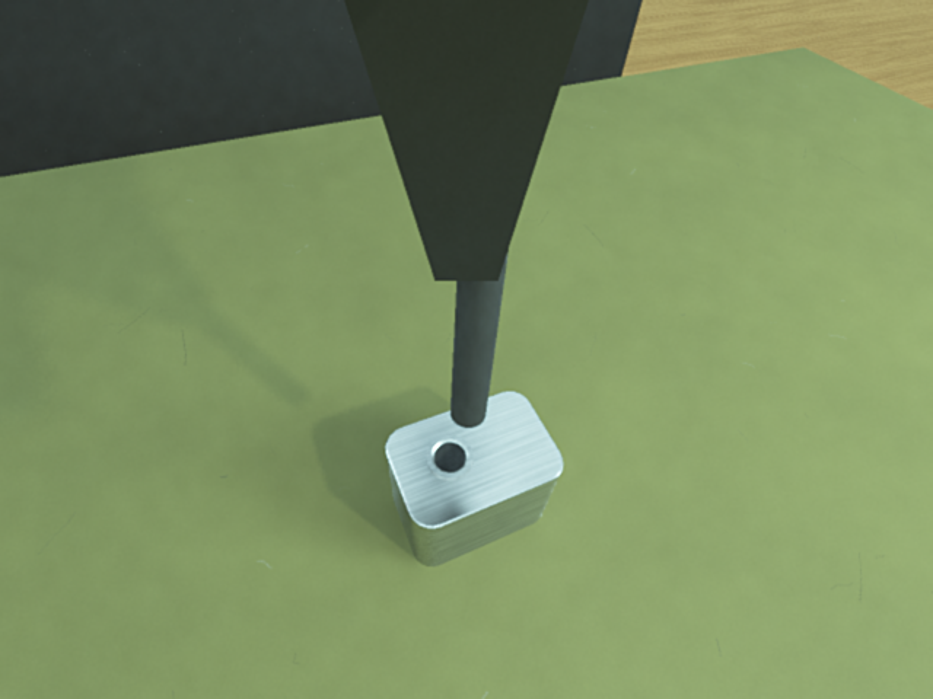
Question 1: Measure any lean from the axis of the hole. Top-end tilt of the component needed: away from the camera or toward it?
The top end needs tilting 4.3° toward the camera.
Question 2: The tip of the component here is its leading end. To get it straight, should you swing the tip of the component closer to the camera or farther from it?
farther
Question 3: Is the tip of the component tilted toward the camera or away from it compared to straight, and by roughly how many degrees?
Toward the camera, 4.3°
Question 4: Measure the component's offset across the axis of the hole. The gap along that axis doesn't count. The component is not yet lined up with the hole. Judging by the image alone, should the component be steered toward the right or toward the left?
Toward the left
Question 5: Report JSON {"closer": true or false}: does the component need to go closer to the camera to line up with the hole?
{"closer": false}
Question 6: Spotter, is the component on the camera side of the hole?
Yes
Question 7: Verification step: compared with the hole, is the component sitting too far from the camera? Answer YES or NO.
NO
